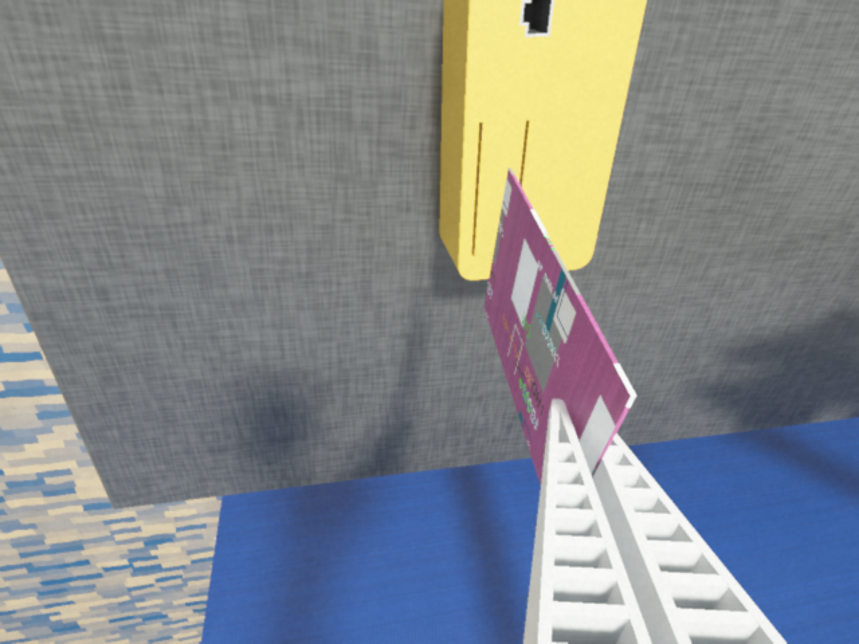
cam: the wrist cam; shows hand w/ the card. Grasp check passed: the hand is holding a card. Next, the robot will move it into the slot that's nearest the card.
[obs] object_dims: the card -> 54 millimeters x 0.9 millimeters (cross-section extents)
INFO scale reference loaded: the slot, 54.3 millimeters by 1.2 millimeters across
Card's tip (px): (495, 244)
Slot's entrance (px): (476, 195)
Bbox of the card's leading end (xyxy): [484, 171, 510, 304]
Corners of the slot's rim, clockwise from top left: (479, 126), (482, 125), (474, 254), (471, 255)
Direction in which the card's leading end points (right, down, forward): [-0.13, -0.67, 0.73]
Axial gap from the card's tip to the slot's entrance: 40 mm
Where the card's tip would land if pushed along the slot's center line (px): (464, 200)
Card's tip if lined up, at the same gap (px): (510, 238)
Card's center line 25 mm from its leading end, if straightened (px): (522, 282)
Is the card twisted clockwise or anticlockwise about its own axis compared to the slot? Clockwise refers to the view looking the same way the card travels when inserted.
Clockwise
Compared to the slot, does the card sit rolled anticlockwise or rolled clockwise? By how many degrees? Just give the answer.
2° clockwise
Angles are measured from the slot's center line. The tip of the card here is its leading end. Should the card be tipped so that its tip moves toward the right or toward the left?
Its tip should move toward the left.
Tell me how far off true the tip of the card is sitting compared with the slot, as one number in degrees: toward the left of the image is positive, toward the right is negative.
-4°
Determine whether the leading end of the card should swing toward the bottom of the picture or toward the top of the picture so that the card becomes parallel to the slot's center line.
Down
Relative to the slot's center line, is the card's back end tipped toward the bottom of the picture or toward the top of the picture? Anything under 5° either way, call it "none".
Down
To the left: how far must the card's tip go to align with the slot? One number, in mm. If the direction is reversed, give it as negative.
-5
